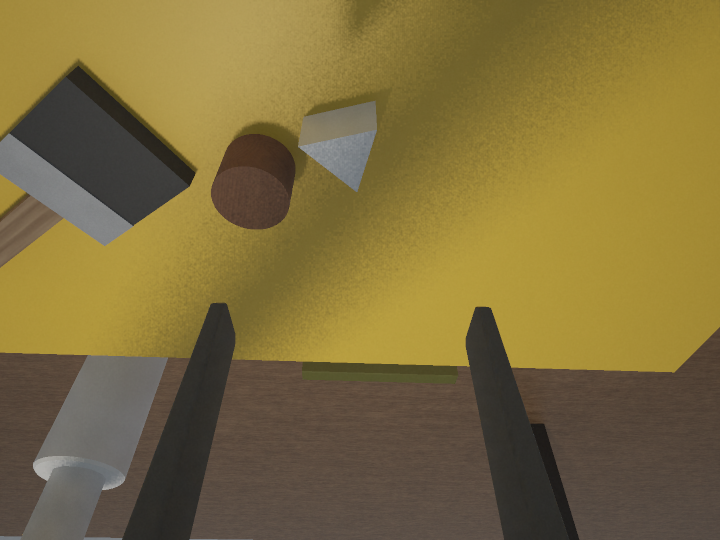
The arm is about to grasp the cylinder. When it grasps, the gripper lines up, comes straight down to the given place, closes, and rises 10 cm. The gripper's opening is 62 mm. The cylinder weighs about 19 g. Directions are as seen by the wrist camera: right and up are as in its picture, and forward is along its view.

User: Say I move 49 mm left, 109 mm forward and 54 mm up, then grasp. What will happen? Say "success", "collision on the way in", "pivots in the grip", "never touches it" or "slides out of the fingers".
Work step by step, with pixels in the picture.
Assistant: Open fingertips: (195, 187) and (319, 190)
Their height above the table: 15 mm
Way in: clear.
The fingers overlap it by 14 mm from their tips.
Width at the pads: 36 mm
Once gripped, the pads press on it head-on.
Weight: about 19 g
Center of mass: (255, 182), 3 mm horizontally from the middle of where it's gripped
The pads can hold that.
Answer: success

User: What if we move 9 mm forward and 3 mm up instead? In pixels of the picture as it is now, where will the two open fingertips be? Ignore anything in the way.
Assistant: (240, 305) and (462, 308)

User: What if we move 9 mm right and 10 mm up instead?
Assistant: (266, 279) and (504, 283)

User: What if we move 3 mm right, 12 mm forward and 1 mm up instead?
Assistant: (253, 311) and (468, 314)

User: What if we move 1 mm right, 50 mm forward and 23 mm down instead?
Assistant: (273, 366) and (440, 368)
